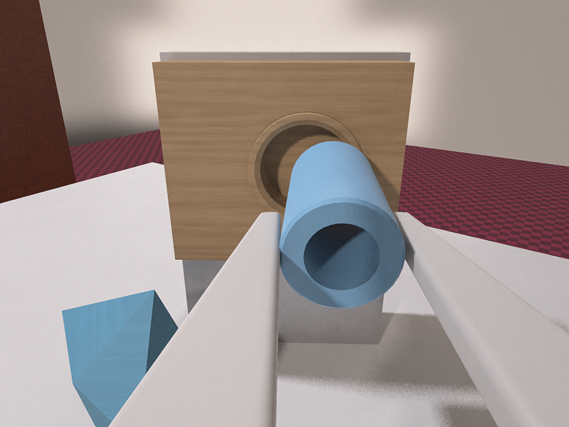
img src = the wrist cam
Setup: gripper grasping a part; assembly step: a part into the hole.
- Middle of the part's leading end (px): (331, 181)
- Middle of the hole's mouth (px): (305, 172)
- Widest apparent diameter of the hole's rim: 92 px
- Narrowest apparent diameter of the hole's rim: 88 px
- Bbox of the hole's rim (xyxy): [259, 126, 351, 214]
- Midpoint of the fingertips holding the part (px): (333, 219)
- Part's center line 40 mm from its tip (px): (339, 238)
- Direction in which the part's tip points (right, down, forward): [0.07, -0.39, 0.92]
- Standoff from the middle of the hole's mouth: 7 mm
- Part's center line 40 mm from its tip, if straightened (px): (345, 238)
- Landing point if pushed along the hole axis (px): (330, 174)
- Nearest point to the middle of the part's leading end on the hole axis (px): (306, 178)
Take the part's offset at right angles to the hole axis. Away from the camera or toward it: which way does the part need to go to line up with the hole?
toward
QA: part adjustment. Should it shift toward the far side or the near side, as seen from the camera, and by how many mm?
Near side, 2 mm
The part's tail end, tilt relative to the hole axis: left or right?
Left
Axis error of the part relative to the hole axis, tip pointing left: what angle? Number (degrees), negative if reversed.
-2
